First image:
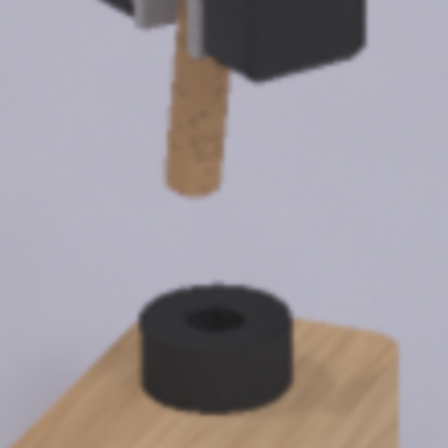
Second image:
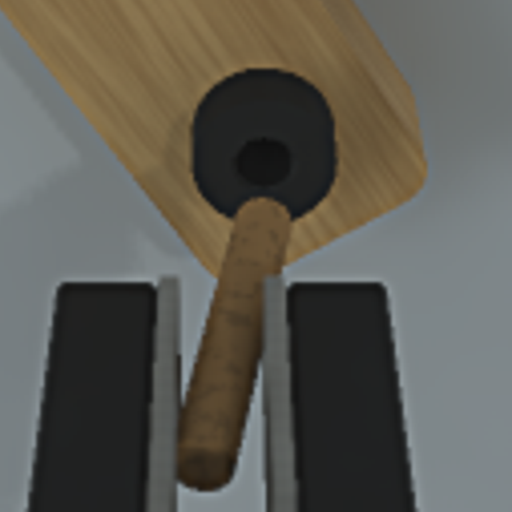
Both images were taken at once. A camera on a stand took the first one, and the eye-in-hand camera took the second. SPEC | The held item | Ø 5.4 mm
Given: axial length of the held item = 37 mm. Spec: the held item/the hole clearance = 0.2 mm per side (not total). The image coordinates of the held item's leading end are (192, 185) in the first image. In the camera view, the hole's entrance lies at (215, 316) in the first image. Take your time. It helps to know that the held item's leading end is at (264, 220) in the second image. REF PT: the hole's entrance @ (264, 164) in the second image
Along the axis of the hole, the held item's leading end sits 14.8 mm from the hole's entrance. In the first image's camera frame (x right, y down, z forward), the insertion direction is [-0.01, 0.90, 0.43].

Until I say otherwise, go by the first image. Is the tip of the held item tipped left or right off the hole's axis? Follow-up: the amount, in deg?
left, 5°
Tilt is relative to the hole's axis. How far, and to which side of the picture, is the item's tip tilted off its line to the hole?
5° to the left
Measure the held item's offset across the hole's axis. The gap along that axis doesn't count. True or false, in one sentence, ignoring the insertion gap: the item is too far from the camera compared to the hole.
False, it is not too far from the camera.
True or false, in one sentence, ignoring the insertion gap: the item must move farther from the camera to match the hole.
True, it must move farther from the camera.
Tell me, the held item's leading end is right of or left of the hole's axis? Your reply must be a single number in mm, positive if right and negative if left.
-2.1
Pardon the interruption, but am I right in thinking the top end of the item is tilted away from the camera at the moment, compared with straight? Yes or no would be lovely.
No
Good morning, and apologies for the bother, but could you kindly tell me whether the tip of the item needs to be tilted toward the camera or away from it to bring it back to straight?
Toward
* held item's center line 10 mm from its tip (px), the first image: (200, 93)
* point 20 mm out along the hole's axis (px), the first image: (212, 127)
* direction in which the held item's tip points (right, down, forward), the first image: [-0.11, 0.84, 0.54]
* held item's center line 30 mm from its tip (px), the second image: (213, 417)
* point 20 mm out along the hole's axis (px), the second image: (268, 274)
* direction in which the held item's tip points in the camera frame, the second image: [0.16, -0.57, 0.81]
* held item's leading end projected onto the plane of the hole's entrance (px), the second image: (261, 141)
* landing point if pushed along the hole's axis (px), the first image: (194, 324)
